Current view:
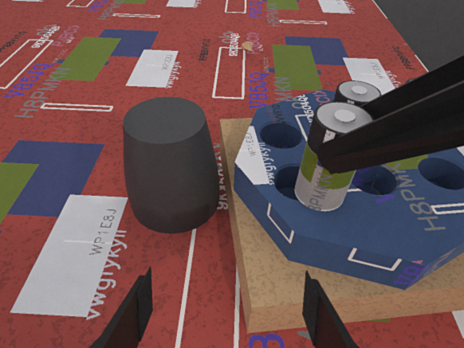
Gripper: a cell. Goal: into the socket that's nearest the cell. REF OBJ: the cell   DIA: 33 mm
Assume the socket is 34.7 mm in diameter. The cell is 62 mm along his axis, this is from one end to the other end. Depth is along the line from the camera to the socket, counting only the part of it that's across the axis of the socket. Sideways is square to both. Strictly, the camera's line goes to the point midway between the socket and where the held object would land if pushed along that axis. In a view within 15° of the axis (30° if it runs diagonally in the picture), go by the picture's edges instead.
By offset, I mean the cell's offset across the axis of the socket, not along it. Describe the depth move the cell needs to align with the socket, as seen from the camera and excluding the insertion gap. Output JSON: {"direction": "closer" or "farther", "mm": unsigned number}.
{"direction": "farther", "mm": 7}
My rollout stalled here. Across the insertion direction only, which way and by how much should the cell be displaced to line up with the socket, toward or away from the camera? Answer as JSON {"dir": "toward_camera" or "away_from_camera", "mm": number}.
{"dir": "away_from_camera", "mm": 7}
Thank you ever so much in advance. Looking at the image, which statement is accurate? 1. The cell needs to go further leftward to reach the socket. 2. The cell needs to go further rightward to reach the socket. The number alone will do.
1
